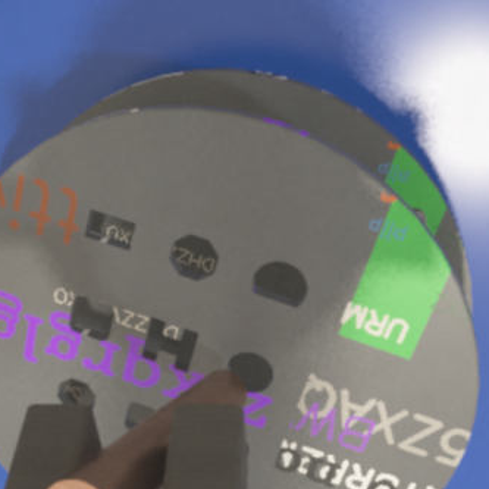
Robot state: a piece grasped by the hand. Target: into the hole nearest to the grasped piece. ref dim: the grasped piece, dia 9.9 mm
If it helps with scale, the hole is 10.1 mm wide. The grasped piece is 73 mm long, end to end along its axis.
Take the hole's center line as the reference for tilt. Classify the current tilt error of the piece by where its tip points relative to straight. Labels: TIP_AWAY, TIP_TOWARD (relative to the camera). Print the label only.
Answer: TIP_AWAY
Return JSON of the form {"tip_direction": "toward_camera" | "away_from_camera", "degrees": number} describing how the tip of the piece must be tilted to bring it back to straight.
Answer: {"tip_direction": "toward_camera", "degrees": 20}
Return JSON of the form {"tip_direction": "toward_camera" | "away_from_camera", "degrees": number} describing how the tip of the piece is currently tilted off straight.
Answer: {"tip_direction": "away_from_camera", "degrees": 20}
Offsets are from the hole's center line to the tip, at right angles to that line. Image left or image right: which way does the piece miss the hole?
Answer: Image left
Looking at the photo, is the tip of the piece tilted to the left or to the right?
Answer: To the right.
